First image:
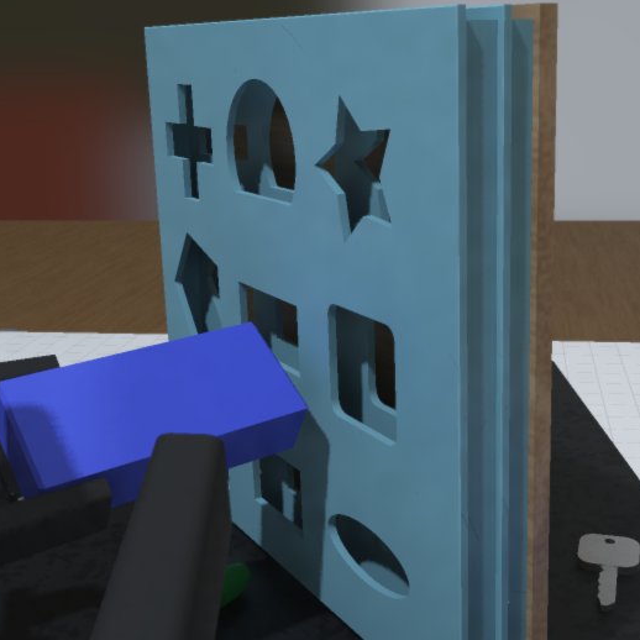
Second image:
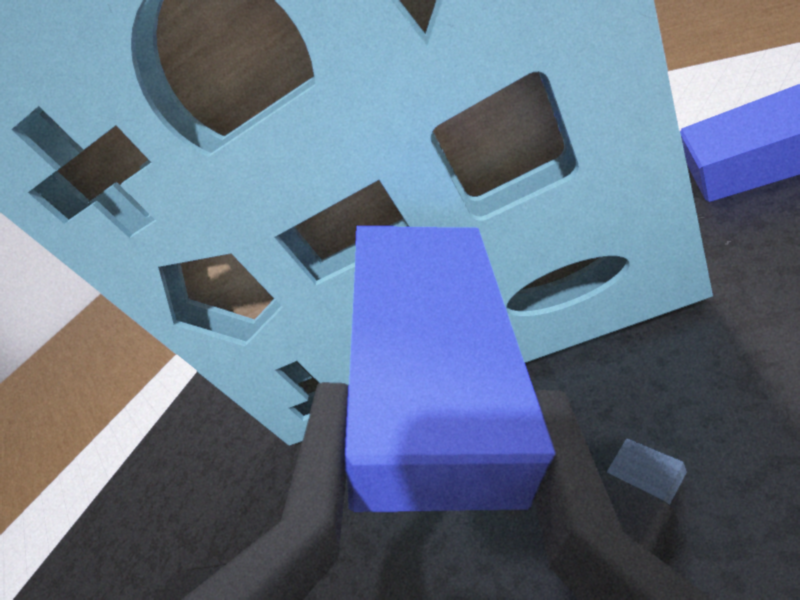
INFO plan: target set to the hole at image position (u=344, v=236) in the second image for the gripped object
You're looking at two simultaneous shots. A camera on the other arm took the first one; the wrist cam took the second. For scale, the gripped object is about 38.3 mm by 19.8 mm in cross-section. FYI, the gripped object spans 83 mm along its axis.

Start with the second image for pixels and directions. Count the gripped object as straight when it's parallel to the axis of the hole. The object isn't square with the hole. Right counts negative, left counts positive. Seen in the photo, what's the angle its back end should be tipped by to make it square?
3°
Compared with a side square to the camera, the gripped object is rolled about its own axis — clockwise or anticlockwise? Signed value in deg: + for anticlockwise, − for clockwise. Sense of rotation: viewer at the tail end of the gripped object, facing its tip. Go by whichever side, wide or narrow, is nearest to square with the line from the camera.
-10
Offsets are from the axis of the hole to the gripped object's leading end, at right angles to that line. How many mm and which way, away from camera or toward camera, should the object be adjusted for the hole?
2.1 mm away from the camera.
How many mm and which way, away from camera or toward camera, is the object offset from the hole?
2.1 mm toward the camera.
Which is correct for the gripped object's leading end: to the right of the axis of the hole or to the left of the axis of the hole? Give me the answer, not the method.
right
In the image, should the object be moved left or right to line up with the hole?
Left
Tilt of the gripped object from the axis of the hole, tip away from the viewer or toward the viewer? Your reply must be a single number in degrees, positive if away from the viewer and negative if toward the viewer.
0
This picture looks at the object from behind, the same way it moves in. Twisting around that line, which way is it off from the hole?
Clockwise.
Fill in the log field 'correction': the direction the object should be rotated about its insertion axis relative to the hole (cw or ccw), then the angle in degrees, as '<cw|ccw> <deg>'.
ccw 32
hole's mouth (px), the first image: (267, 327)
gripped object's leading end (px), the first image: (275, 382)
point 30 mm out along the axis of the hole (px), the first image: (186, 343)
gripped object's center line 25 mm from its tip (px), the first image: (205, 402)
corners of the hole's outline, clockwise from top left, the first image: (238, 281), (296, 306), (299, 377), (242, 346)
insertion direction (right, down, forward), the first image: [0.84, -0.15, 0.53]
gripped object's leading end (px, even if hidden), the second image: (415, 251)
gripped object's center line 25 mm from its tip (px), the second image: (421, 299)
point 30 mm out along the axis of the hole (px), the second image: (335, 290)
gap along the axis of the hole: 9.0 mm
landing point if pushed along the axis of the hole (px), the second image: (415, 236)
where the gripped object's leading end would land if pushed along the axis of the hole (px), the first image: (299, 377)
